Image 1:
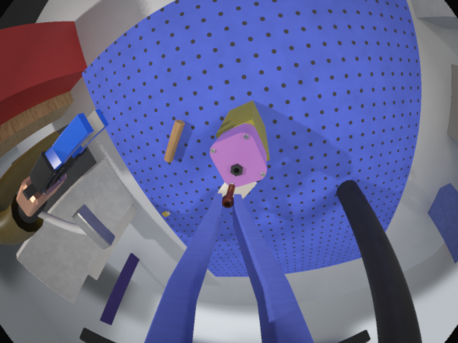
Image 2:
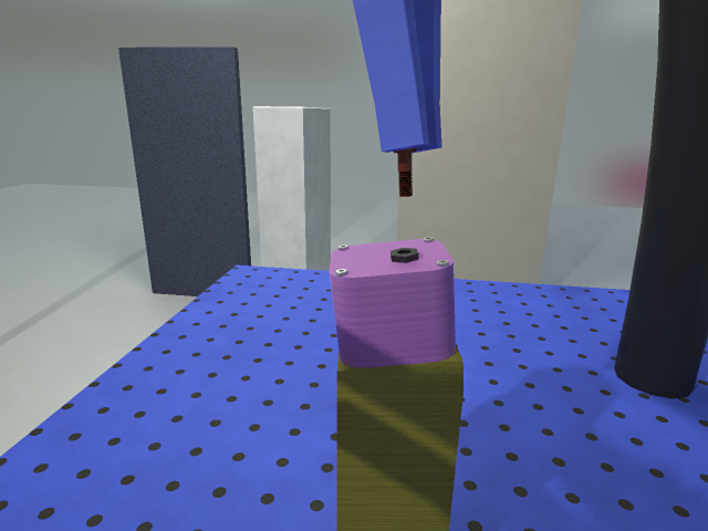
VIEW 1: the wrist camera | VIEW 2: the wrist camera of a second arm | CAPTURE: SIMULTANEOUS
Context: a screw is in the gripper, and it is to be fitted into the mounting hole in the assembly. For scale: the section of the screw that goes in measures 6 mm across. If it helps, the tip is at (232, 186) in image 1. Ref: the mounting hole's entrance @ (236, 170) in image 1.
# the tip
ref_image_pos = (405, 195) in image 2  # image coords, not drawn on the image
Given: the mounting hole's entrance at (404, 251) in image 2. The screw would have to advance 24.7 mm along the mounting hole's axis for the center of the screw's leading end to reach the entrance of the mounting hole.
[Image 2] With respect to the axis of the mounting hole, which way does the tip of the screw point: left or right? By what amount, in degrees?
left, 1.8 degrees
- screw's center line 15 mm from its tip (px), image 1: (229, 197)
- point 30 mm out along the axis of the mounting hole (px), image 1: (231, 187)
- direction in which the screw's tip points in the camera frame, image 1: [0.17, -0.50, 0.85]
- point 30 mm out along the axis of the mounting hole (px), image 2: (399, 182)
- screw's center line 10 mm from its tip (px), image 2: (405, 171)
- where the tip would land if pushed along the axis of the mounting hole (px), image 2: (409, 252)
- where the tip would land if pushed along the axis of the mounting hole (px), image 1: (236, 172)
